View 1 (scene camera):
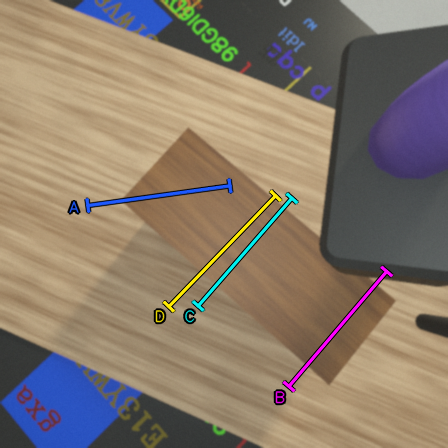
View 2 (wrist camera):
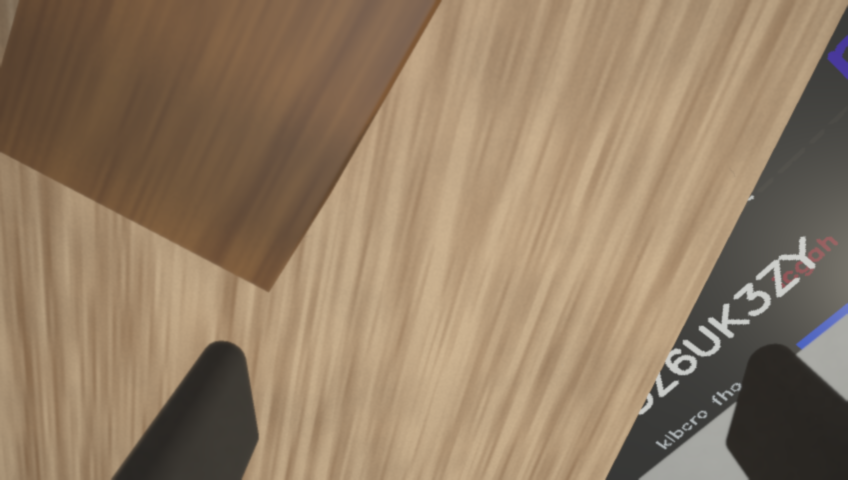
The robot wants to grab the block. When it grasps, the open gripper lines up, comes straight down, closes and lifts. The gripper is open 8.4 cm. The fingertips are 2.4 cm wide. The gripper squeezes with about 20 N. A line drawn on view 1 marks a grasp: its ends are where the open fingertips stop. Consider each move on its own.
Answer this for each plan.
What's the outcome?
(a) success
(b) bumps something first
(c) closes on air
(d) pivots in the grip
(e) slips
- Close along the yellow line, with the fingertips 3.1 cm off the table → a
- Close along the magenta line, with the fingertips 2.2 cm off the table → a
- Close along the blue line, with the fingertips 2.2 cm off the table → b
